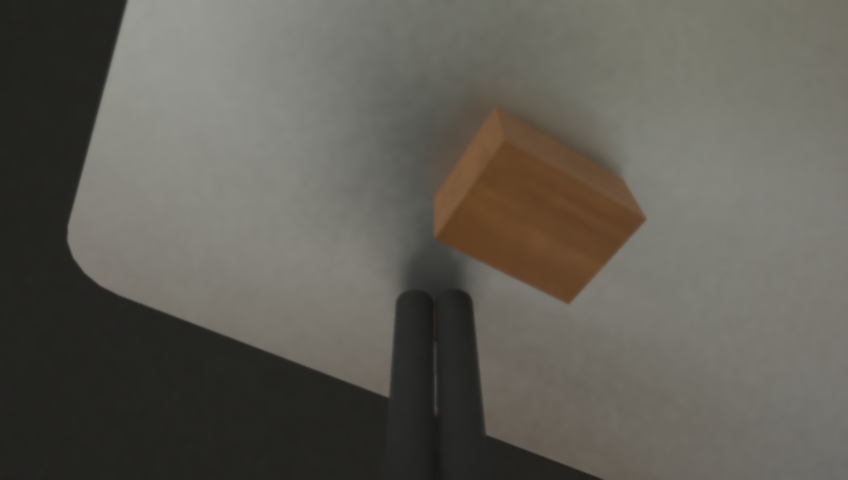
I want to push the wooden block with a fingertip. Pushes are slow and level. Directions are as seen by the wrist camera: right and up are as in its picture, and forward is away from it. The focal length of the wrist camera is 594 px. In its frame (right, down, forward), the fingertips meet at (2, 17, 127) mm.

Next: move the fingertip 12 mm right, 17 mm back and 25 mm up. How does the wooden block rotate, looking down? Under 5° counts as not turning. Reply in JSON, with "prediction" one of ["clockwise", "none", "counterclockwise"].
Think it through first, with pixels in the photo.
The push goes from (434, 319) to (502, 196).
In the photo, it goes mostly up.
The center of mass is at (533, 208). Projected to the push's height, it's at (531, 203).
The push's line passes left of the center of mass.
Pushing up, left of the center of mass, turns it clockwise.
Answer: {"prediction": "clockwise"}

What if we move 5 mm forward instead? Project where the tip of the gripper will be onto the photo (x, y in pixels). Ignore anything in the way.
(434, 316)
